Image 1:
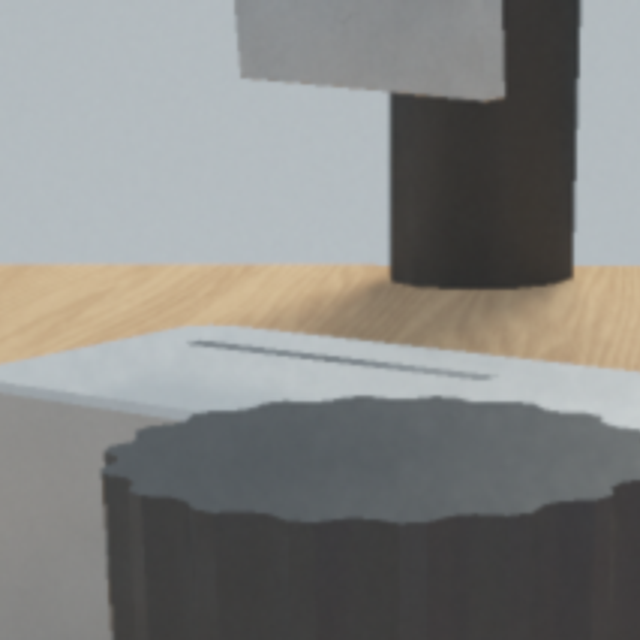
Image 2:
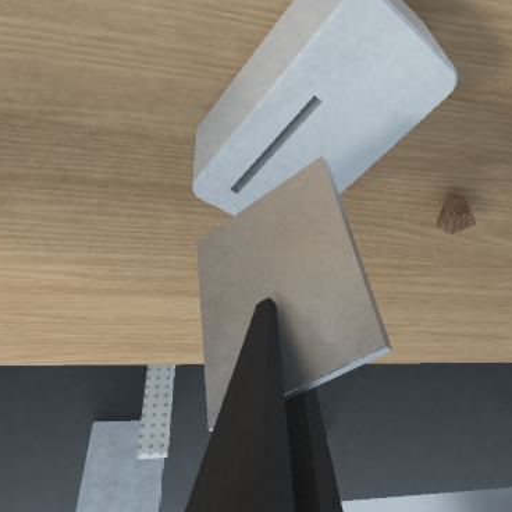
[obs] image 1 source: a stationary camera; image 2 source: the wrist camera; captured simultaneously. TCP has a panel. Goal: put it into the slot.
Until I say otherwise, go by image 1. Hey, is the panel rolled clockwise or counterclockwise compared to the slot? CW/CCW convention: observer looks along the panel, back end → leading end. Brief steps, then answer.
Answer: Across its leading end, its midline runs from (354, 89) to (372, 85)
Matched to the slot, that would run from (356, 89) to (370, 85)
So it's rolled about 13° clockwise
Answer: Clockwise
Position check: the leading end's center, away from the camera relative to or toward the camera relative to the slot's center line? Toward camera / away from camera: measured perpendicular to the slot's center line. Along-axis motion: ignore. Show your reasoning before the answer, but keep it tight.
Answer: Image 1: leading end at (363, 87), slot at (333, 359)
Image 2: leading end at (258, 203), slot at (272, 148)
Let g be the gap along the axis, d the offset away from image 1's camera, and s the offset to the right in image 1
s ≈ 5.5 mm
In image 1 it looks 42.7 mm out along the axis: 0.98 g + 0.17 d = 42.7
In image 2 it looks -7.7 mm across the axis (right is positive): -1.0 d + 0.1 s = -7.7
Solving: g = 42.1 mm, d = 8.2 mm
Answer: Away
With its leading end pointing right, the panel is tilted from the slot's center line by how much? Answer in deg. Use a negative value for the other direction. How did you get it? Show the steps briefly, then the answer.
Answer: Leading end at (363, 87)
10 mm back along its center line: (359, 21)
If it were straight, that would be at (362, 20)
The difference has a component of 3.3 px left
At about 6.3 px/mm, that's 3.3 / 6.3 = 0.5 mm
Its back end leans asin(0.5 / 10) = 3° that way, so its leading end points right
Answer: 3
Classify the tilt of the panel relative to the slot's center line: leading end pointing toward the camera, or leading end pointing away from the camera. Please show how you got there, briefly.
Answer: If it were straight, the panel would be seen about 88° from end-on
It's seen about 83° from end-on
Its back end leans 88 - 83 = 5° toward the camera, so its leading end points away from the camera
Answer: Away
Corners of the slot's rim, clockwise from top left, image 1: (183, 344), (200, 340), (499, 376), (483, 380)
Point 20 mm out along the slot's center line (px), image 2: (275, 177)
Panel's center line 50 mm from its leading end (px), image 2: (279, 317)
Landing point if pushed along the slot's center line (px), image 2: (254, 138)
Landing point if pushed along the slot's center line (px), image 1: (365, 350)
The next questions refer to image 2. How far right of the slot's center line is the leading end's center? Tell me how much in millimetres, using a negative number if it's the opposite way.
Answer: -7.9
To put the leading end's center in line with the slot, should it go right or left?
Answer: Right
